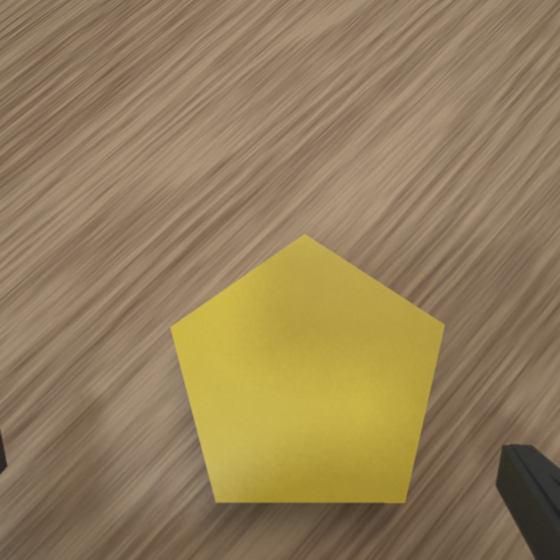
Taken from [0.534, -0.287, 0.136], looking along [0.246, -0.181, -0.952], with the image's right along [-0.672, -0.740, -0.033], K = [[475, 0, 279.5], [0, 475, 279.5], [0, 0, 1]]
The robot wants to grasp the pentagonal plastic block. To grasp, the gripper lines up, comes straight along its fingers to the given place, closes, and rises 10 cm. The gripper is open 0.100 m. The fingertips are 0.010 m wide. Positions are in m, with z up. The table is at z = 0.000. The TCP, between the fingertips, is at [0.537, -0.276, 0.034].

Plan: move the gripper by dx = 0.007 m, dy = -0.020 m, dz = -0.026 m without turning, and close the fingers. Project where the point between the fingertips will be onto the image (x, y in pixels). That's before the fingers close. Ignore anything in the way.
[295, 377]

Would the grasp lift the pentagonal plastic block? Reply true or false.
true

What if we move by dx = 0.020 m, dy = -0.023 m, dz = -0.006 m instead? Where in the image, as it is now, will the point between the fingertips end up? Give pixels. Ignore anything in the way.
[265, 316]

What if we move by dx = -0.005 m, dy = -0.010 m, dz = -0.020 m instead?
[296, 438]
